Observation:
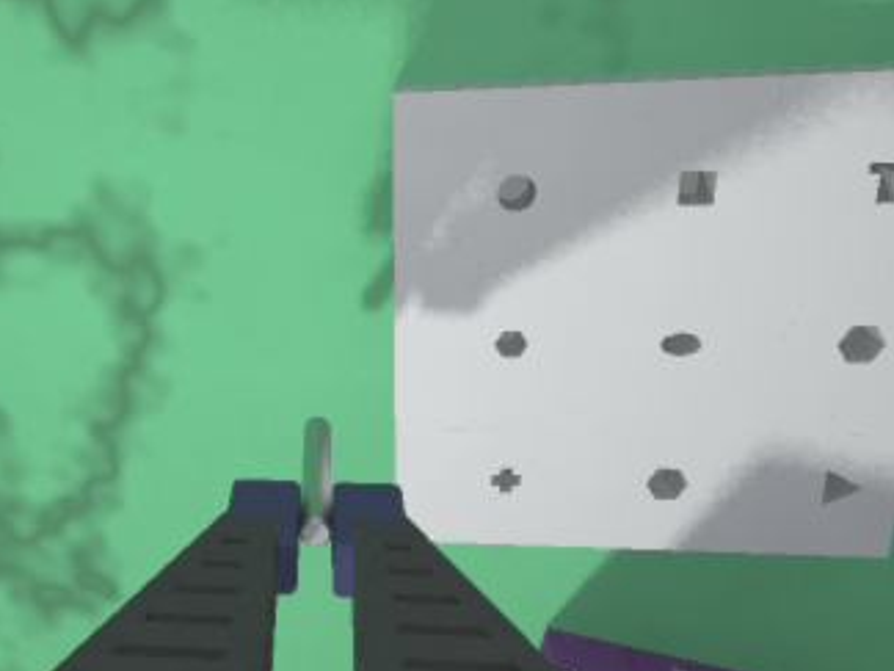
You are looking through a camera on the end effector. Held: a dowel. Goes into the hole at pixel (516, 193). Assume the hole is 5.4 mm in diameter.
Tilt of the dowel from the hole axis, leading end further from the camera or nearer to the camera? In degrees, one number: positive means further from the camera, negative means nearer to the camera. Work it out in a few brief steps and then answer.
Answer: If it were straight, the dowel would be seen about 27° from end-on
It's seen about 27° from end-on
Its rear end leans 27 - 27 = 0°
Answer: 0
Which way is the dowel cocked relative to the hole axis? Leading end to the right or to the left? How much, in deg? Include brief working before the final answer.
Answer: Leading end at (317, 427)
20 mm back along its center line: (316, 495)
If it were straight, that would be at (305, 494)
The difference has a component of 11.1 px to the right
At about 7.45 px/mm, that's 11.1 / 7.45 = 1.5 mm
Its rear end leans asin(1.5 / 20) = 4° that way, so its leading end points to the left
Answer: Left, 4°
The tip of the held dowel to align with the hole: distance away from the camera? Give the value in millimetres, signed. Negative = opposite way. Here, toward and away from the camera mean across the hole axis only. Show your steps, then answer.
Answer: Leading end at (317, 427), hole at (516, 193)
Gap along the axis ≈ 9.3 mm
Pushed straight in, it lands at (322, 402)
Its miss has a component of 198.6 px further from the camera
Scale that way ≈ 6.13 px/mm
Offset = 198.6 / 6.13 = 32.4 mm
Answer: -32.4
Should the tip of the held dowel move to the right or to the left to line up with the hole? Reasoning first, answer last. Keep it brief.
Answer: Leading end at (317, 427), hole at (516, 193)
Gap along the axis ≈ 9.3 mm
Pushed straight in, it lands at (322, 402)
Its miss has a component of 203.9 px to the left
Scale that way ≈ 6.56 px/mm
Offset = 203.9 / 6.56 = 31.1 mm
Answer: Right
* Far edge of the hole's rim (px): (516, 211)
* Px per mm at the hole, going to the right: 7.1
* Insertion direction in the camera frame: [0.16, -0.33, 0.93]
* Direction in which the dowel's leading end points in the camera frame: [0.08, -0.33, 0.94]
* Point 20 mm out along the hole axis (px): (536, 225)
